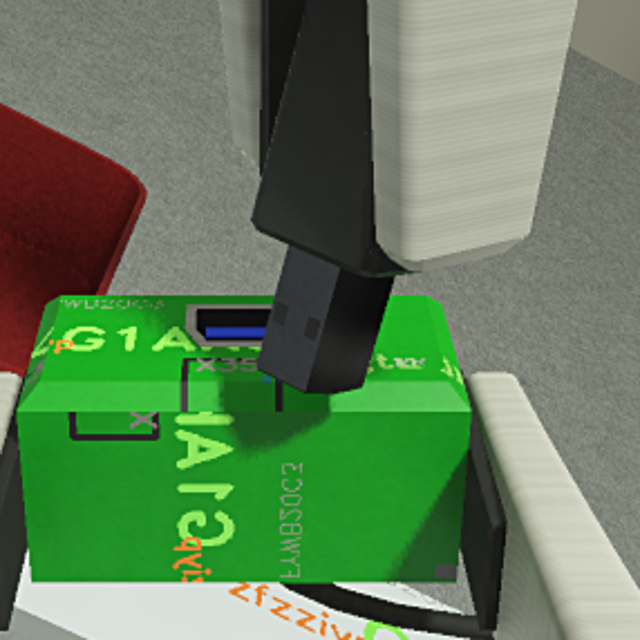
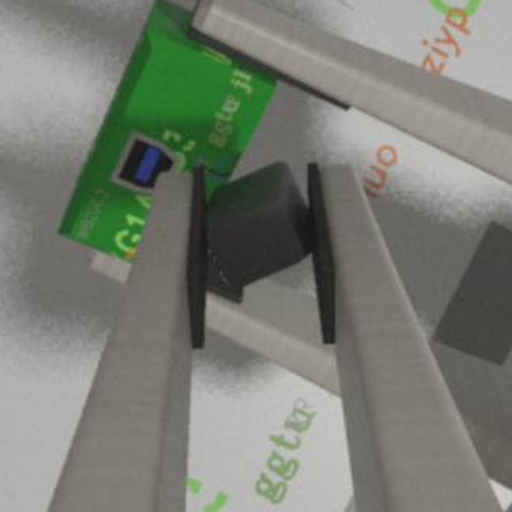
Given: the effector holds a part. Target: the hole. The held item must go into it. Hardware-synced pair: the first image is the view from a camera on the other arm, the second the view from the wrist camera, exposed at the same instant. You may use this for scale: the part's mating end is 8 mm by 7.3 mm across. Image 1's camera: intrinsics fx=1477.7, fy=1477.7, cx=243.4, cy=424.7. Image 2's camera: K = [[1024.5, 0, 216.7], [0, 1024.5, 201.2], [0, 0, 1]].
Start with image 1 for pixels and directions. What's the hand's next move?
Swing the part's tail end 14° left and 9° to the near side, pivoting on its tip. Roll it 40° counterclockwise, as seen from its tail end. Move the part 6.4 mm left and 19.0 mm to the far side. Then guide it straight in.
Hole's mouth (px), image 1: (236, 325)
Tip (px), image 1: (303, 377)
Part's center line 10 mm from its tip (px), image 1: (333, 271)
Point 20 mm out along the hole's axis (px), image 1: (236, 134)
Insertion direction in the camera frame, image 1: [0.00, 0.87, 0.49]
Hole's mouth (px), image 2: (147, 166)
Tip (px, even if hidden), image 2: (261, 191)
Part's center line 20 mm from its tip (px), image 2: (258, 216)
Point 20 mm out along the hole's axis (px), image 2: (134, 221)
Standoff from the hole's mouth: 4.1 mm
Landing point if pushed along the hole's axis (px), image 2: (261, 181)
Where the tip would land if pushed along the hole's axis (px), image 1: (302, 417)
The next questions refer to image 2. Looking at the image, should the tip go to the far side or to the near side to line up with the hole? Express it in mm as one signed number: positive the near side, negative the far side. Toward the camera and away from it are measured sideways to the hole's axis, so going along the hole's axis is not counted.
0.3
